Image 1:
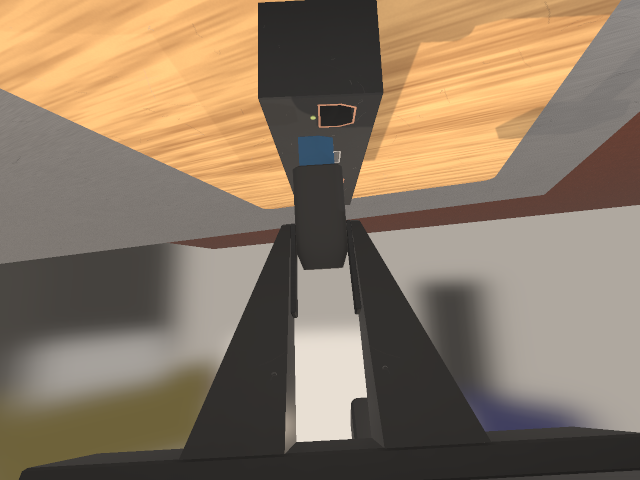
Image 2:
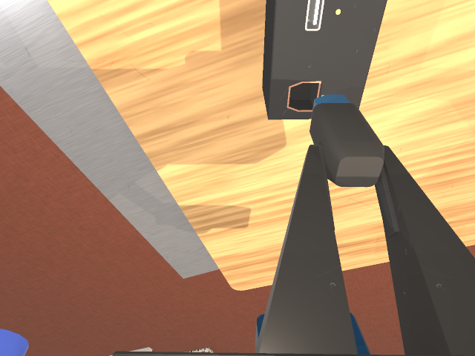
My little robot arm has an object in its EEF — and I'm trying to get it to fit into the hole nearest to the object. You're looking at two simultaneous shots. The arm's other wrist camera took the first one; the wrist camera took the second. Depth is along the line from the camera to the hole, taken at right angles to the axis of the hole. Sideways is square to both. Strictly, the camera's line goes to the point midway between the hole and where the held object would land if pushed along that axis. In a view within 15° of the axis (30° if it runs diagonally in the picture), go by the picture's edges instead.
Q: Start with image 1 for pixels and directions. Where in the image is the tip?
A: (315, 143)
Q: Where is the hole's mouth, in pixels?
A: (336, 116)
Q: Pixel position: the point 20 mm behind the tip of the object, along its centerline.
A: (318, 194)
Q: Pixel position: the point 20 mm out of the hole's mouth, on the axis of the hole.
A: (338, 164)
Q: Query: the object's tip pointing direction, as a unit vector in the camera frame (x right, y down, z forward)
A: [-0.06, -0.99, 0.12]
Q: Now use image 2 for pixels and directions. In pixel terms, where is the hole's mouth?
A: (303, 97)
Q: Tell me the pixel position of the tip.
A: (326, 108)
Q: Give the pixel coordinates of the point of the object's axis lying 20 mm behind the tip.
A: (337, 130)
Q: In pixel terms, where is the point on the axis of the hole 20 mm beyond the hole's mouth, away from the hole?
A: (311, 117)
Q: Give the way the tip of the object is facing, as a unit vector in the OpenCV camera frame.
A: [0.01, -0.60, 0.80]
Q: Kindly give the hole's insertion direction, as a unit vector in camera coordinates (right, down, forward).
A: [-0.02, -0.63, 0.77]
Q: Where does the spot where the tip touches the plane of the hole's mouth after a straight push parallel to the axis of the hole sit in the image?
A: (321, 97)
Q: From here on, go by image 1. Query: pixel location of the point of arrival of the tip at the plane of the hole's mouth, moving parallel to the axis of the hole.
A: (314, 116)
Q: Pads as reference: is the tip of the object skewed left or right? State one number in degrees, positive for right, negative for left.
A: 0
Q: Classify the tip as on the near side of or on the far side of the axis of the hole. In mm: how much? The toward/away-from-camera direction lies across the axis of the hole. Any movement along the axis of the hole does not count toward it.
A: 0.5 mm to the near side
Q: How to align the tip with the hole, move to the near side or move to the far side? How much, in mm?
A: 0.5 mm to the far side
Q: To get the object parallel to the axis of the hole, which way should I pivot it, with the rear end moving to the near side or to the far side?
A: near side
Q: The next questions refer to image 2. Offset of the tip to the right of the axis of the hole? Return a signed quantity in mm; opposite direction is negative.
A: +7.2
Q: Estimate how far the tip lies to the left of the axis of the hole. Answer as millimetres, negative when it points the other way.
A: -7.2
